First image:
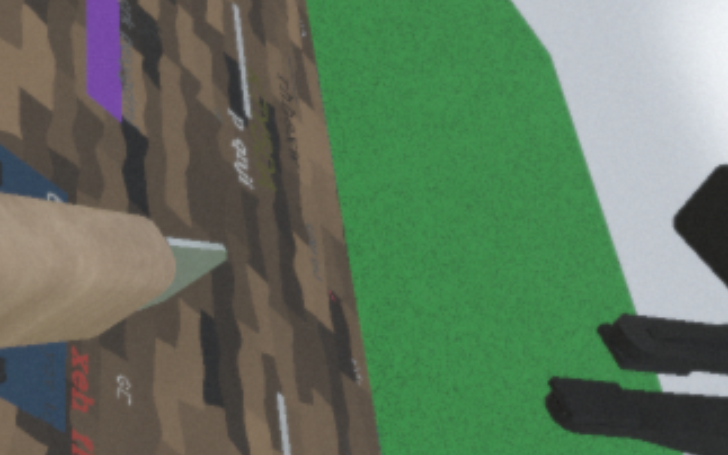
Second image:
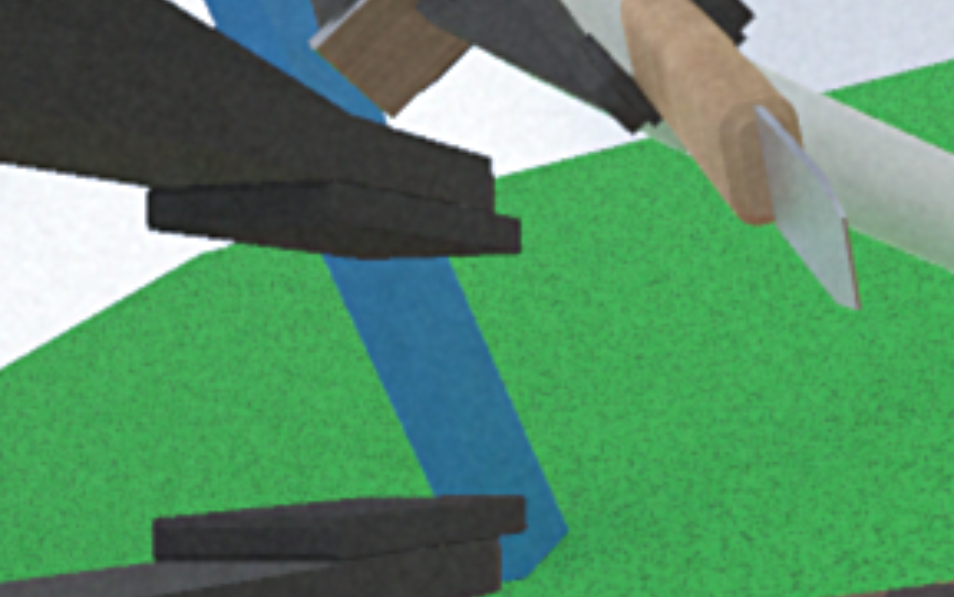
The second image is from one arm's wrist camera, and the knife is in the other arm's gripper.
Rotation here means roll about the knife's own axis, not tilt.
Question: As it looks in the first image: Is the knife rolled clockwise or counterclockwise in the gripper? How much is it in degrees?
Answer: Counterclockwise, 31.4°

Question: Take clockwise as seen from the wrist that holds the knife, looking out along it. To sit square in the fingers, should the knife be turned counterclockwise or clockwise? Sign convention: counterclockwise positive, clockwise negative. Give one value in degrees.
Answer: -31.4
